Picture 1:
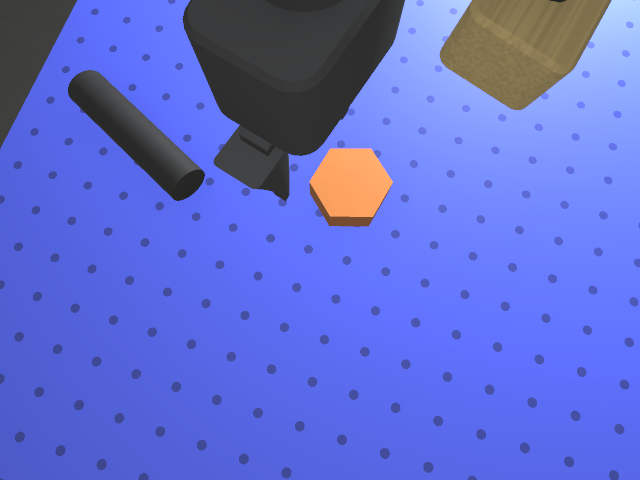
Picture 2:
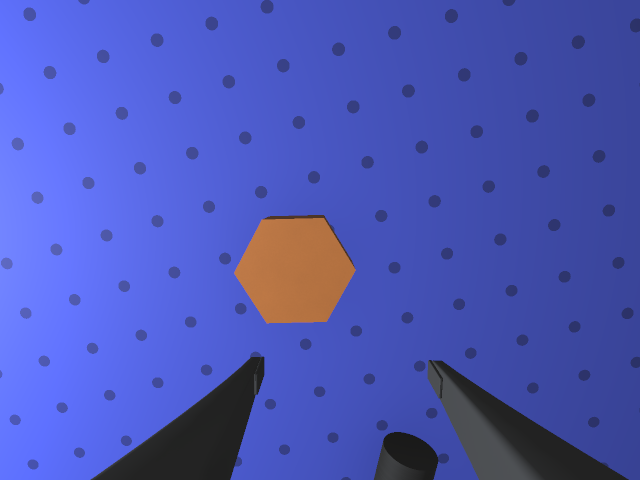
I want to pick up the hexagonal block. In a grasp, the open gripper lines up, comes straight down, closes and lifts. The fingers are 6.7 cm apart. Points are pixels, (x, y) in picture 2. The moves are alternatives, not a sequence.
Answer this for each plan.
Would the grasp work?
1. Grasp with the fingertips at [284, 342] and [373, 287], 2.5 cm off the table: No.
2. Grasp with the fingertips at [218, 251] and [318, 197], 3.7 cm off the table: No.
